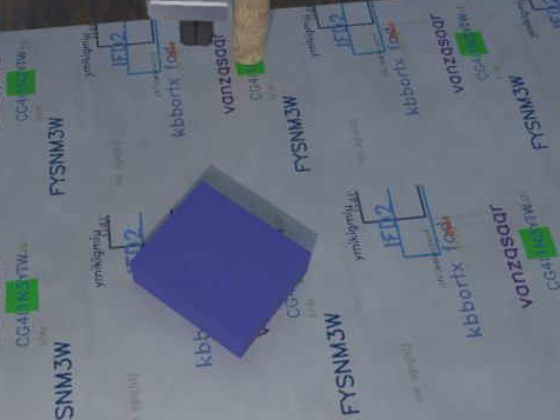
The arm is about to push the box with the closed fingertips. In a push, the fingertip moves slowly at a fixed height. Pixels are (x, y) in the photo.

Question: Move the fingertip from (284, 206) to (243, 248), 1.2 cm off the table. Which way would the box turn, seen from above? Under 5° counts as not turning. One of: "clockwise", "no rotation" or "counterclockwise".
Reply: no rotation
